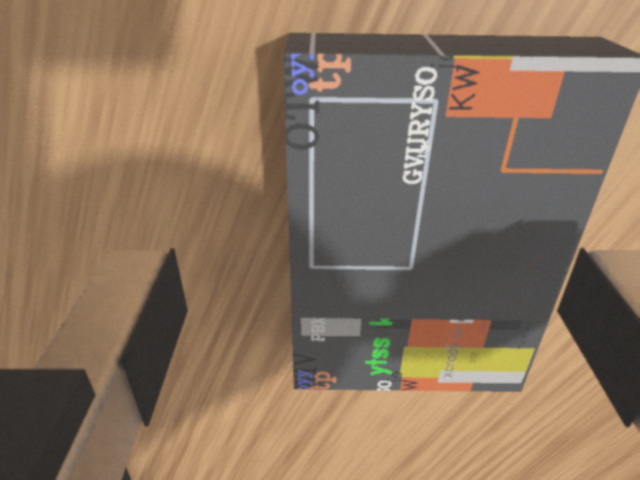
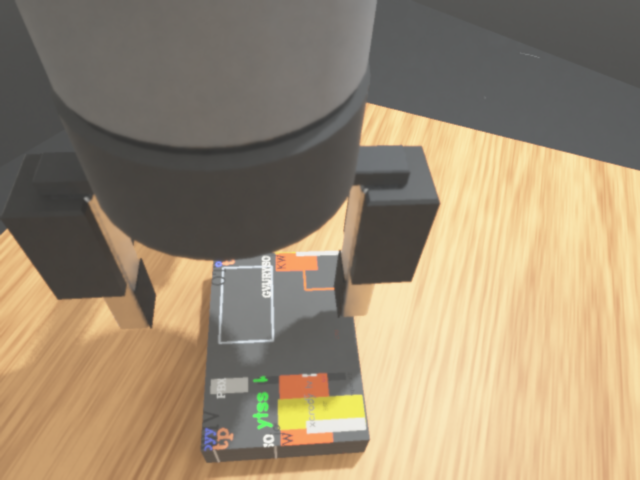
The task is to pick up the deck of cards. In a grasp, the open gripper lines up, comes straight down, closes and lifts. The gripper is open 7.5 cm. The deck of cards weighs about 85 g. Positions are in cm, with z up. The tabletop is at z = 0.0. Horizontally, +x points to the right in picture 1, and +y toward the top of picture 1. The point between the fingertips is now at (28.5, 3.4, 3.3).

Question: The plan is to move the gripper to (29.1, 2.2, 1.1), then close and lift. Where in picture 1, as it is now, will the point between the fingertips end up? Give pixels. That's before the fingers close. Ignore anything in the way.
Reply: (386, 257)

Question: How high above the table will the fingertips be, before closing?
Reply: 1.1 cm

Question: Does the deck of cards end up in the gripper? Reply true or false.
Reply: false
